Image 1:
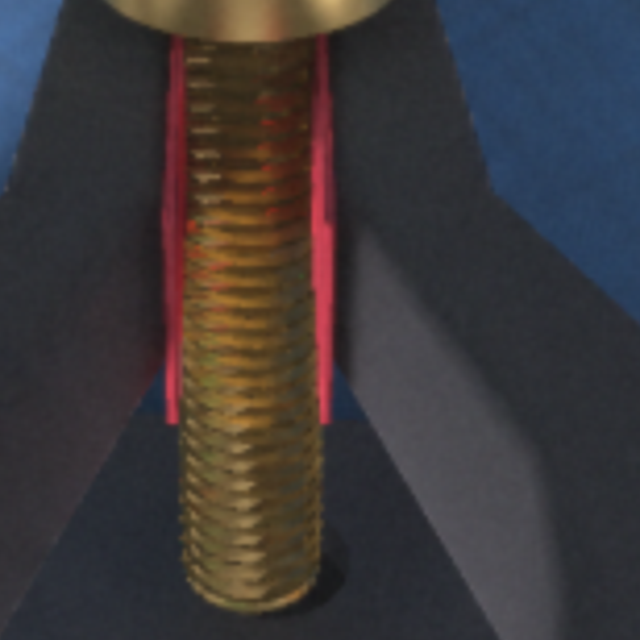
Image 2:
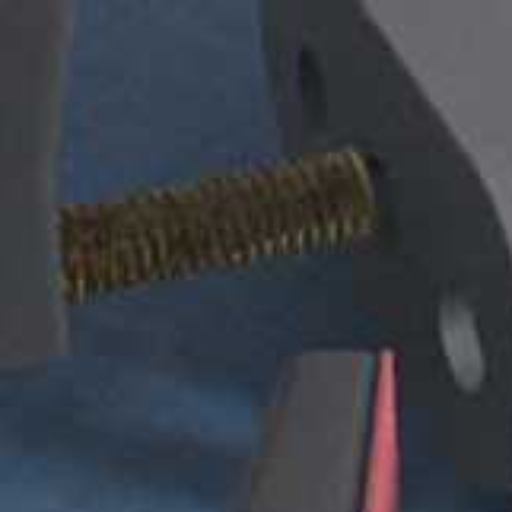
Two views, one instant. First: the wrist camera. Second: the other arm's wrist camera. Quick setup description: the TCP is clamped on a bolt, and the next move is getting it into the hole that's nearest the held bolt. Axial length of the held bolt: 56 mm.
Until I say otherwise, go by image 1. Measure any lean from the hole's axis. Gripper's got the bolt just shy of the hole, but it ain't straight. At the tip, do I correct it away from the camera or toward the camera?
Away

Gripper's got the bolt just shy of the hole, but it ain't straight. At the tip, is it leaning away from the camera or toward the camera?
Toward

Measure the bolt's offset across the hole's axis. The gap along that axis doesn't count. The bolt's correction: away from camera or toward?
Away from the camera.

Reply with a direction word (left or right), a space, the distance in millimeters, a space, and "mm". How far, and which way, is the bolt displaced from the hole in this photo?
left 1.6 mm

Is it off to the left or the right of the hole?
left

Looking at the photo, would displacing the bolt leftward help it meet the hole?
No
